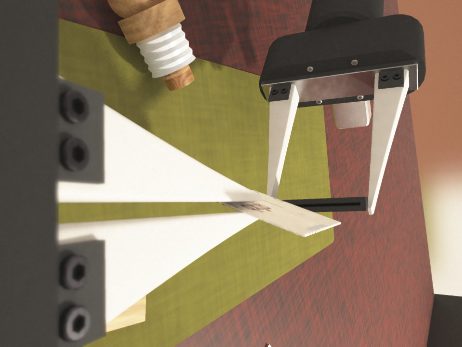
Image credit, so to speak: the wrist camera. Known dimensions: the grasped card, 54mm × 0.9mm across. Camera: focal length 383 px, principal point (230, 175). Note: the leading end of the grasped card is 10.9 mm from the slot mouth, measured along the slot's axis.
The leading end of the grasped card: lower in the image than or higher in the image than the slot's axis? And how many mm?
lower, 0.3 mm

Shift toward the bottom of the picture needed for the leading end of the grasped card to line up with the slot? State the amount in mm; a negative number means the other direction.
-0.3

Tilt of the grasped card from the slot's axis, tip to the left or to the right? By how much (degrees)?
0°

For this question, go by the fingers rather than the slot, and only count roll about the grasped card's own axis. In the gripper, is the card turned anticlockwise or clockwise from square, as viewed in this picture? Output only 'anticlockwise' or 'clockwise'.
clockwise

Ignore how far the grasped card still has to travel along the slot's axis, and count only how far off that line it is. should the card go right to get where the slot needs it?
yes

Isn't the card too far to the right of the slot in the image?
No

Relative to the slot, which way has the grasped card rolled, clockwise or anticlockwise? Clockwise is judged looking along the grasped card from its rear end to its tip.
clockwise

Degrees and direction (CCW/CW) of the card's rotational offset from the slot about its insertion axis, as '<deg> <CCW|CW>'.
22 CW
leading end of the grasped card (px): (295, 206)
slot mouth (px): (311, 205)
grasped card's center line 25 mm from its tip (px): (283, 206)
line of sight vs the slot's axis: 12°
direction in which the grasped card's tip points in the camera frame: [0.41, 0.06, 0.91]
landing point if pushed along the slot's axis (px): (300, 206)
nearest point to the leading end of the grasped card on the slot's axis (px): (307, 205)
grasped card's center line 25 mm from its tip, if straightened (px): (283, 206)
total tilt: 0°
